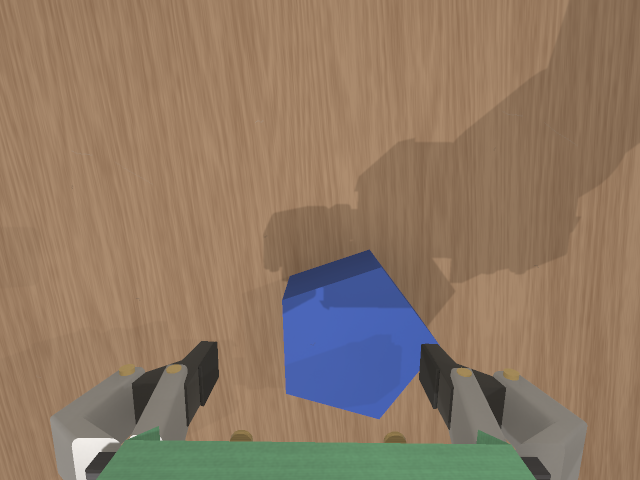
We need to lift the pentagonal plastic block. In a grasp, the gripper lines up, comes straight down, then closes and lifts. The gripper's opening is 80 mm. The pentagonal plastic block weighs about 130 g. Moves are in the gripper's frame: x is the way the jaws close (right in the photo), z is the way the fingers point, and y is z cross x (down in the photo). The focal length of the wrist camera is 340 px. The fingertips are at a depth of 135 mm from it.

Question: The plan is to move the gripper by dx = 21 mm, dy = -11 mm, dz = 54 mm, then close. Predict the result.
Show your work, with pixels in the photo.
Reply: Open fingertips: (284, 288) and (430, 290)
Their height above the table: 5 mm
Way in: clear.
The fingers overlap it by 33 mm from their tips.
Width at the pads: 64 mm
Once gripped, the pads press on it about 20° from head-on.
Weight: about 130 g
Center of mass: (350, 329), 17 mm horizontally from the middle of where it's gripped
The pads can hold that.
Answer: It's held firmly, and lifts cleanly.

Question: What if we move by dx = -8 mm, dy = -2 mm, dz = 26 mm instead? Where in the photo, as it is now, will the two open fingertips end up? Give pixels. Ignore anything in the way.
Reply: (217, 325) and (386, 327)

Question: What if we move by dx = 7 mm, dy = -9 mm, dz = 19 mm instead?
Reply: (245, 317) and (424, 319)

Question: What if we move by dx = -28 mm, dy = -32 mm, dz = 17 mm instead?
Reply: (161, 268) and (347, 270)

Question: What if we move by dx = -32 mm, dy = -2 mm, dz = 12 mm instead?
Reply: (152, 338) and (338, 340)
